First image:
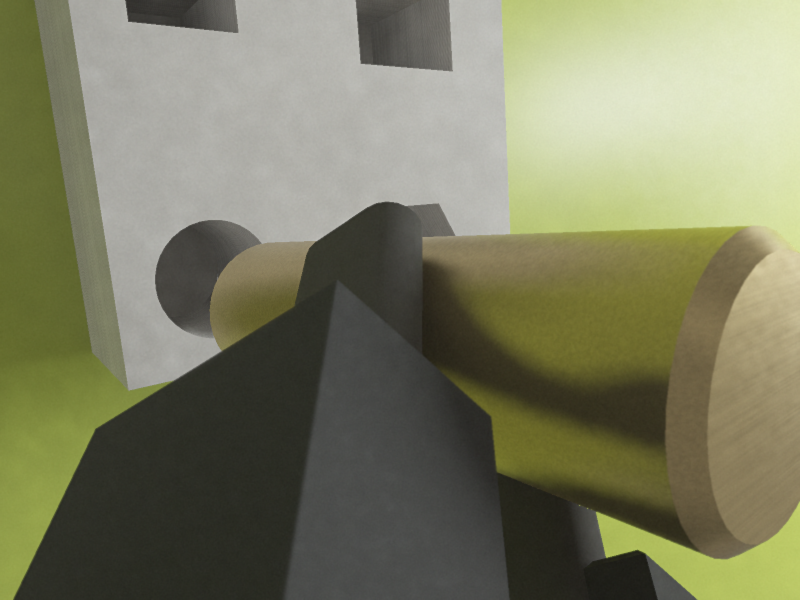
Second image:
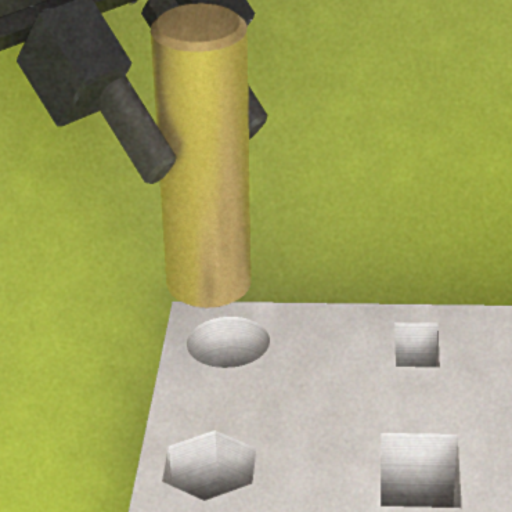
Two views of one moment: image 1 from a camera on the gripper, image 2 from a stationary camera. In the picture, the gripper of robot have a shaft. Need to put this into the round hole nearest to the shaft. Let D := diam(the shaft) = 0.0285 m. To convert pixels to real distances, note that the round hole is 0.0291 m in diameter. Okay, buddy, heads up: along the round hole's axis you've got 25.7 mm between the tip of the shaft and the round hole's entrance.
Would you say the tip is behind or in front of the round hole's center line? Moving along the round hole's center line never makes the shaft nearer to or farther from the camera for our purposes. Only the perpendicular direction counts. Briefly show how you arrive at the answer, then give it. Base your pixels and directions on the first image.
The first image: tip at (272, 309), round hole at (217, 279)
The second image: tip at (208, 285), round hole at (228, 341)
Let g be the gap along the axis, d the offset away from the first image's camera, and s the offset downward in the first image
s ≈ 3.6 mm
In the first image it looks 12.2 mm out along the axis: 0.33 g + 0.94 d - 0.03 s = 12.2
In the second image it looks 19.2 mm out along the axis: 0.79 g - 0.53 d + 0.3 s = 19.2
Solving: g = 25.7 mm, d = 4.1 mm
=> behind

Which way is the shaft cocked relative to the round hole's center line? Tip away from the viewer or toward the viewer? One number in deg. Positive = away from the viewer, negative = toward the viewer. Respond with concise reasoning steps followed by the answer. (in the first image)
Tip at (272, 309)
50 mm back along its center line: (421, 334)
If it were straight, that would be at (413, 347)
The difference has a component of 4.8 px away from the viewer
At about 5.36 px/mm, that's 4.8 / 5.36 = 0.9 mm
Its tail end leans asin(0.9 / 50) = 1° that way, so its tip points toward the viewer
=> -1

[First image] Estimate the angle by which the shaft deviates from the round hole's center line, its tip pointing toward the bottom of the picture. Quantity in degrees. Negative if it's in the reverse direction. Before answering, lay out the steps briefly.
Tip at (272, 309)
50 mm back along its center line: (421, 334)
If it were straight, that would be at (413, 347)
The difference has a component of 14.1 px toward the top of the picture
At about 6.88 px/mm, that's 14.1 / 6.88 = 2.0 mm
Its tail end leans asin(2.0 / 50) = 2° that way, so its tip points toward the bottom of the picture
=> 2
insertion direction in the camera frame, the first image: [-0.58, -0.10, 0.81]
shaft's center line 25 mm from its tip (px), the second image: (206, 224)
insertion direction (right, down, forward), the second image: [0.04, 0.80, 0.60]
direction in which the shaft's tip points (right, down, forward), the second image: [0.01, 0.78, 0.63]
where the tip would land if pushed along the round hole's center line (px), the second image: (213, 346)
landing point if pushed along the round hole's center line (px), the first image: (230, 297)

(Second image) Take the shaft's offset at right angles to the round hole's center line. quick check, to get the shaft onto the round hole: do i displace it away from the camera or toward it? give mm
away from the camera, 1.9 mm

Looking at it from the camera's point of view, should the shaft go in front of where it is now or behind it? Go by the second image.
behind
